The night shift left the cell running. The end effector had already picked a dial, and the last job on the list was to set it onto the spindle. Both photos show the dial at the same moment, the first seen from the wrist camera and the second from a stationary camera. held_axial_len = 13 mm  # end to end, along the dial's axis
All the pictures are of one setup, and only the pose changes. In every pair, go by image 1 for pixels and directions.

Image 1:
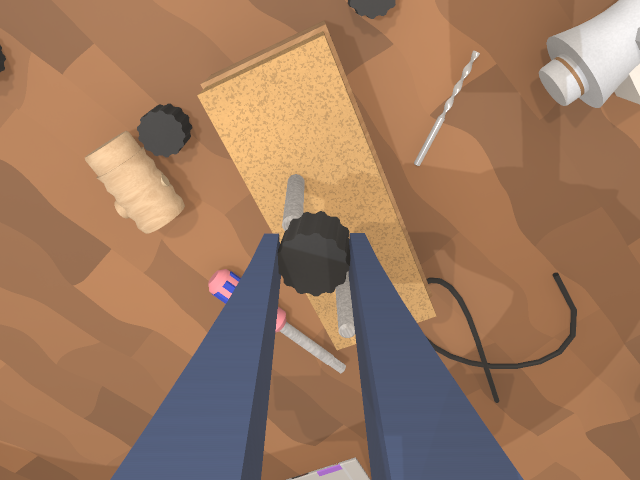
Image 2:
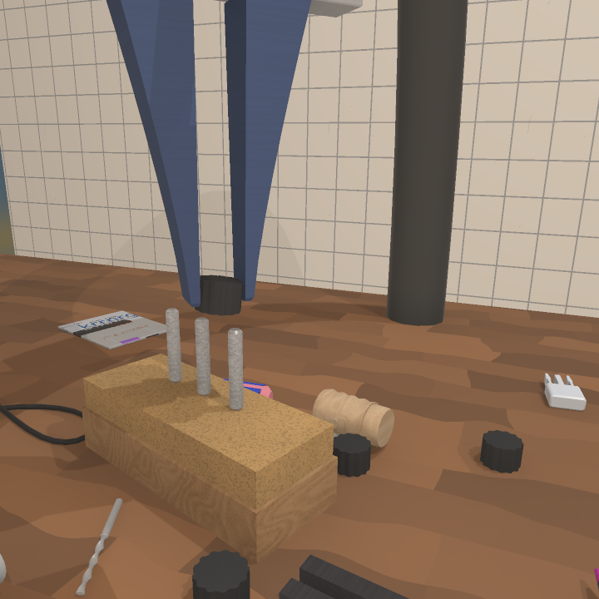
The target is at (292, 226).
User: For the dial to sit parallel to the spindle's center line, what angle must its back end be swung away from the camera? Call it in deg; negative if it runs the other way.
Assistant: -1
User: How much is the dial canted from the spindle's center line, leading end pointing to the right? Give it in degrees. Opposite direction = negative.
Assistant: +7
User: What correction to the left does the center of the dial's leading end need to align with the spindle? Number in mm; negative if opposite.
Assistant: +7.8
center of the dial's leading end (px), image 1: (317, 241)
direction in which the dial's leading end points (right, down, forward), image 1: [0.11, -0.48, 0.87]

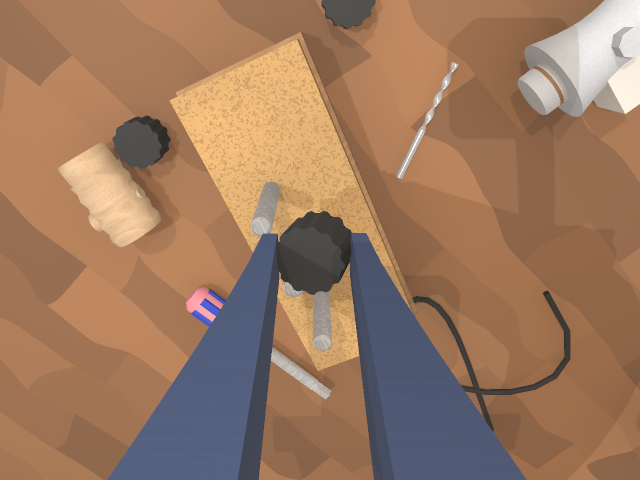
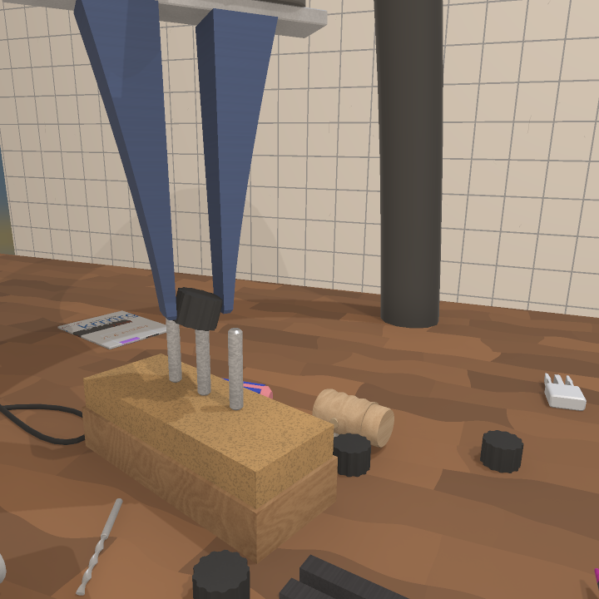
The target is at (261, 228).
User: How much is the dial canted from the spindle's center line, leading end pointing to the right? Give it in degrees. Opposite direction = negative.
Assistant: +16
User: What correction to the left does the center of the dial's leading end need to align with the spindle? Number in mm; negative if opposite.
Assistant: +18.3
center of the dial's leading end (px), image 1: (321, 242)
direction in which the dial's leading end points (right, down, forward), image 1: [0.27, -0.37, 0.89]
